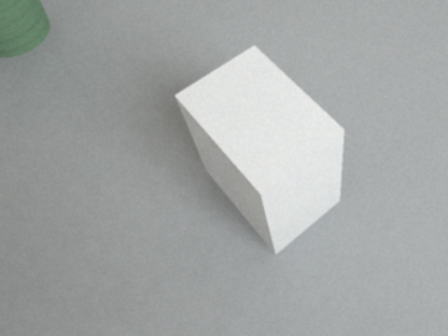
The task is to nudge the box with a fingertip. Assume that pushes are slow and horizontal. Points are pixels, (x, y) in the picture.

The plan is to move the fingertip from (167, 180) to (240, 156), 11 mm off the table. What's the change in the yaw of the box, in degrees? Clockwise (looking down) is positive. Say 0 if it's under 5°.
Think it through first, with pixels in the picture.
In the picture, it goes mostly right.
The center of mass is at (265, 153). Projected to the push's height, it's at (270, 177).
The push's line passes above the center of mass.
Pushing right, above the center of mass, turns it clockwise.
Answer: 29
